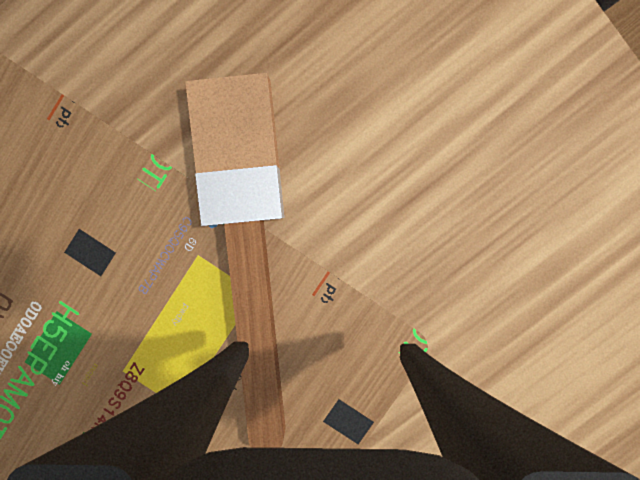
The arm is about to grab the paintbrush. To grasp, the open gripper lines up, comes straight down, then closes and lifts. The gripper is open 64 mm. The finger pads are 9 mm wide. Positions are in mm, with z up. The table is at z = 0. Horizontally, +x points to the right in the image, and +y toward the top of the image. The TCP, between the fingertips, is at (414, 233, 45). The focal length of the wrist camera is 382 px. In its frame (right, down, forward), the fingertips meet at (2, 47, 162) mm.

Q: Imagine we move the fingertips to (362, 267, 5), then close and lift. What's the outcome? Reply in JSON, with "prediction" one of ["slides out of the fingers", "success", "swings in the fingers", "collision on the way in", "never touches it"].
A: {"prediction": "success"}

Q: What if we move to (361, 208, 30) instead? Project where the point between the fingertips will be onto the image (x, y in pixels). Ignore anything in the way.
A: (211, 392)
